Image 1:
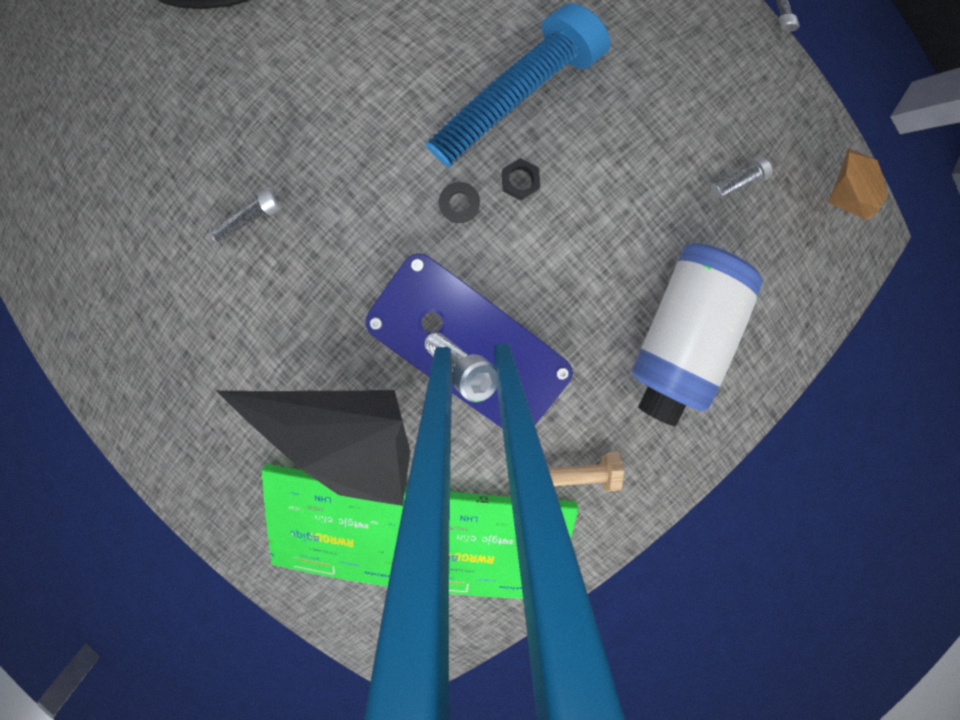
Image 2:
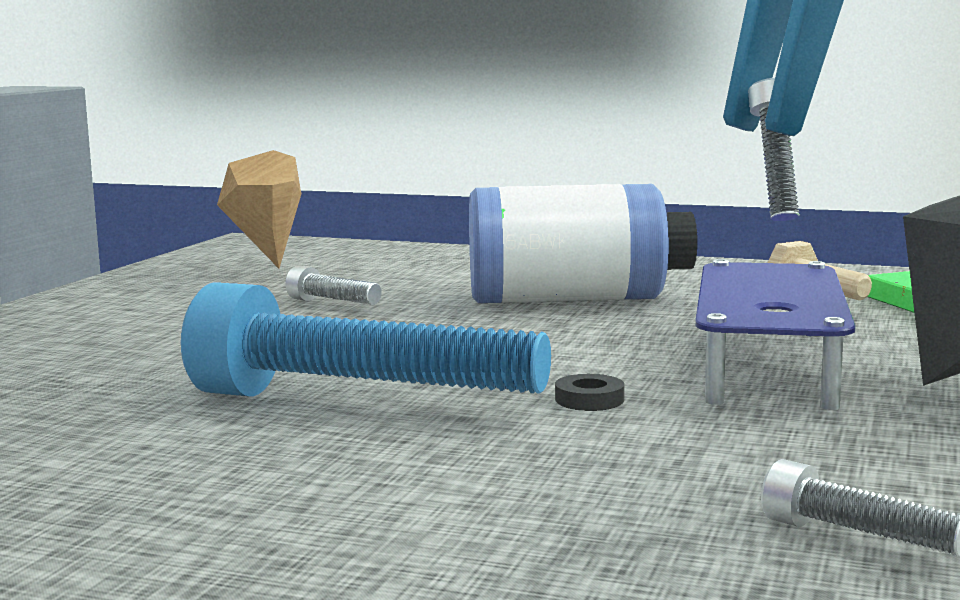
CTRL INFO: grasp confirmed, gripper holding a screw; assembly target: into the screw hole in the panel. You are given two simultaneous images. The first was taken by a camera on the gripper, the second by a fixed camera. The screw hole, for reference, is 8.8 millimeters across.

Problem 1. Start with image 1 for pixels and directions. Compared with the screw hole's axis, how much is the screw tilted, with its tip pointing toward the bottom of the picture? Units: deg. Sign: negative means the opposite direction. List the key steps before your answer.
Tip at [434, 342]
30 mm back along its center line: [469, 372]
If it were straight, that would be at [427, 359]
The difference has a component of 15.2 px toward the bottom of the picture
At about 3.32 px/mm, that's 15.2 / 3.32 = 4.6 mm
Its tail end leans asin(4.6 / 30) = 9° that way, so its tip points toward the top of the picture
Answer: -9
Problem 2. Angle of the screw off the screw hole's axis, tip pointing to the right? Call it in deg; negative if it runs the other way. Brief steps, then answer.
Tip at [434, 342]
30 mm back along its center line: [469, 372]
If it were straight, that would be at [427, 359]
The difference has a component of 41.5 px to the right
At about 3.4 px/mm, that's 41.5 / 3.4 = 12.2 mm
Its tail end leans asin(12.2 / 30) = 24° that way, so its tip points to the left
Answer: -24
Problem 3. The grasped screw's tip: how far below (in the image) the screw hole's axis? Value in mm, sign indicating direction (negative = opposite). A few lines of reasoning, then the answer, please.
Tip at [434, 342], screw hole at [431, 322]
Gap along the axis ≈ 23.9 mm
Pushed straight in, it lands at [439, 332]
Its miss has a component of 10.1 px toward the bottom of the picture
Scale that way ≈ 2.42 px/mm
Offset = 10.1 / 2.42 = 4.2 mm
Answer: 4.2
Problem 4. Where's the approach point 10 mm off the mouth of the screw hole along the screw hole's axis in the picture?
[429, 325]
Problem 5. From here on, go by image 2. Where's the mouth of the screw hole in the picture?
[776, 306]
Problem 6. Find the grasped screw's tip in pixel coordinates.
[784, 217]
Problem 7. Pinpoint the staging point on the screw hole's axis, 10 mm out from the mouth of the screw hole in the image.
[777, 270]
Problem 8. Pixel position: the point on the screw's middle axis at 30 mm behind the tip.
[773, 113]
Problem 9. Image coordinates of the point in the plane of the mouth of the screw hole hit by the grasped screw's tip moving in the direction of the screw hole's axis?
[781, 303]
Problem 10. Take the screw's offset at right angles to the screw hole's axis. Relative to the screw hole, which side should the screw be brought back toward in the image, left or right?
Left
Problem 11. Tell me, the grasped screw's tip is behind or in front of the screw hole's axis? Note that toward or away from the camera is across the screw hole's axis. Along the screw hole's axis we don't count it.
Behind
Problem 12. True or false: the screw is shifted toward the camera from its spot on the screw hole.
False
